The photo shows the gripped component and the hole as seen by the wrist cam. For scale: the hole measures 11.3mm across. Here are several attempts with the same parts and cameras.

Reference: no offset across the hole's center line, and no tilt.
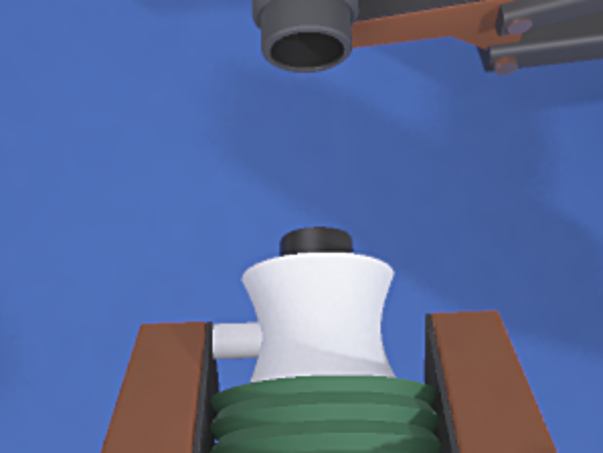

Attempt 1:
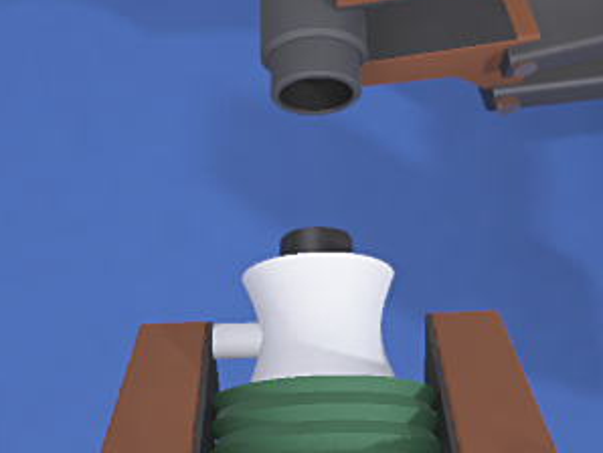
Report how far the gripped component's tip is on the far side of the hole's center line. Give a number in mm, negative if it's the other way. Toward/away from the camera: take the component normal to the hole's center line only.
-3.2

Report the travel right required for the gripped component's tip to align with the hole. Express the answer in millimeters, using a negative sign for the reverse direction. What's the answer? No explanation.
1.1
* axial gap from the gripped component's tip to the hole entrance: 23.8 mm

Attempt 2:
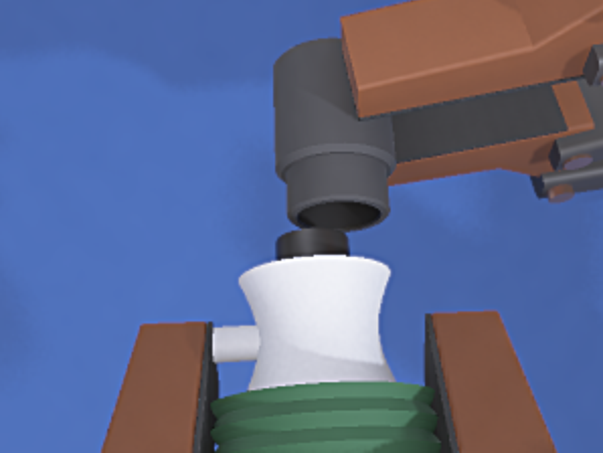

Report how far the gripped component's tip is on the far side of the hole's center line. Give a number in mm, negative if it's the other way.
0.3

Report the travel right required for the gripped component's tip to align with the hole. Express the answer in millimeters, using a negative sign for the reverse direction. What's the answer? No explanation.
3.9
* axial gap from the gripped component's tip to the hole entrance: 2.8 mm

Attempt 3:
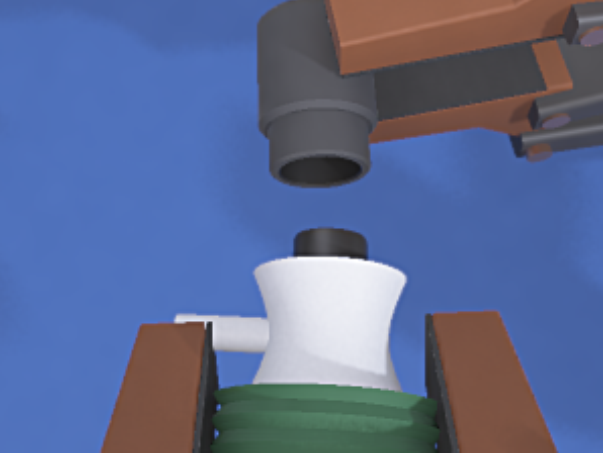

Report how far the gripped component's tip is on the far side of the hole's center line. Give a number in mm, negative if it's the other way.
1.8

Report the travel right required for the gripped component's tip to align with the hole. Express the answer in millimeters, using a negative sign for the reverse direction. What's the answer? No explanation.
-0.9
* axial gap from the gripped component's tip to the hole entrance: 8.9 mm

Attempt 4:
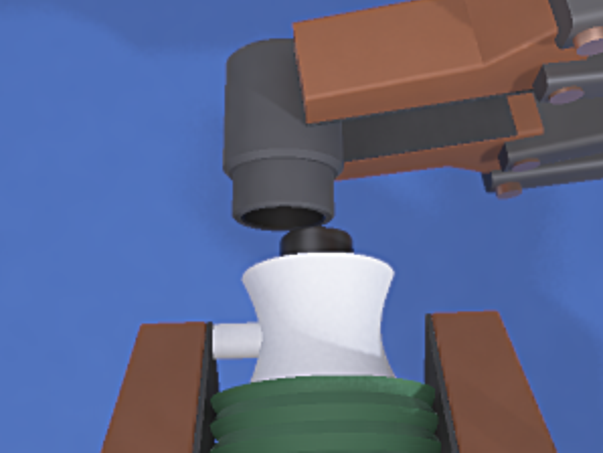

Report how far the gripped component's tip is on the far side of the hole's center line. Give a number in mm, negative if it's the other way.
0.1

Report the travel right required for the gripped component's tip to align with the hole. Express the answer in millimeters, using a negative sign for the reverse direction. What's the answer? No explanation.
-4.5
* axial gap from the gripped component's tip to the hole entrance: 2.8 mm

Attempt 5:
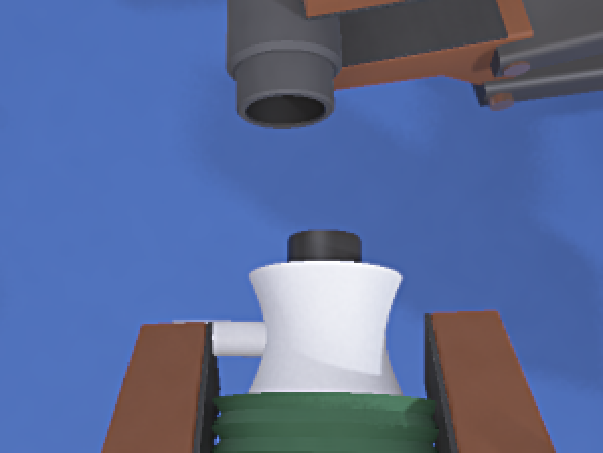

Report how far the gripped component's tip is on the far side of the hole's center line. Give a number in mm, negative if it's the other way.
2.0

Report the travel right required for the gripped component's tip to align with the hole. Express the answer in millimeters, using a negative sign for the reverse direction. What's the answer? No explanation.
-4.7
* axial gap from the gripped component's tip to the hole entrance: 17.8 mm

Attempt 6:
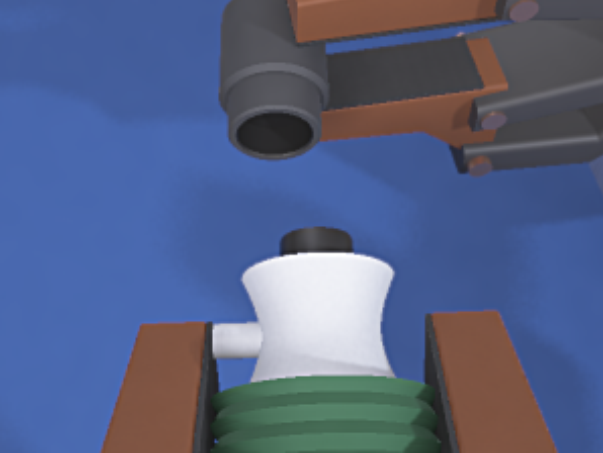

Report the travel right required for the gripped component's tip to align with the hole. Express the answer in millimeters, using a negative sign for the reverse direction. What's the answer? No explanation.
-5.3
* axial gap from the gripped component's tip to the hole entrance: 17.3 mm

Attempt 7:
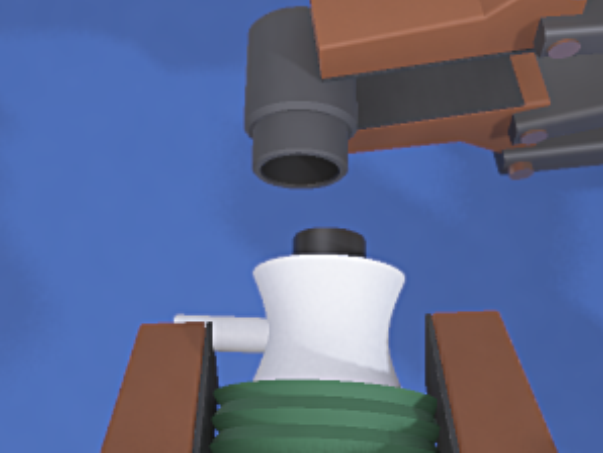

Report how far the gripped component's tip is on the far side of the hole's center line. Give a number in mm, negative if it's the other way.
-3.5

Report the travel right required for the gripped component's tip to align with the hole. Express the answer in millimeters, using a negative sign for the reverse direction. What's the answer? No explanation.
-4.2
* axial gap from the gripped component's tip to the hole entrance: 11.3 mm
